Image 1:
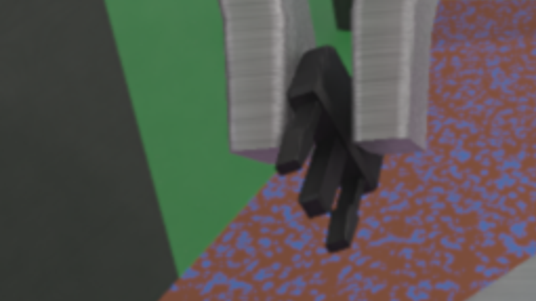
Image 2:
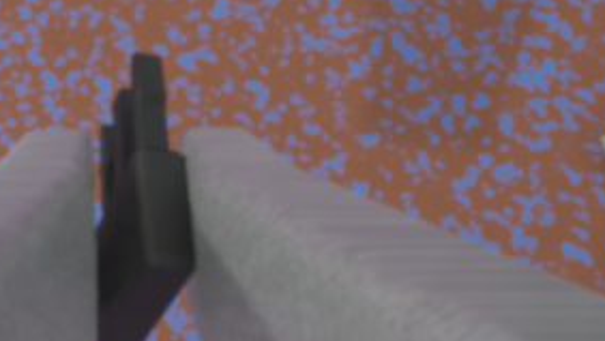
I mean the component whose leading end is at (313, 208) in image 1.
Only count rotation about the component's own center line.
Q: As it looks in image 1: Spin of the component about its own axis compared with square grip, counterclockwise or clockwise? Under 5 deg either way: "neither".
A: counterclockwise
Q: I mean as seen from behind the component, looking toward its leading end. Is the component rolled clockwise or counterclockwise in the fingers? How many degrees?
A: 15.7 deg clockwise
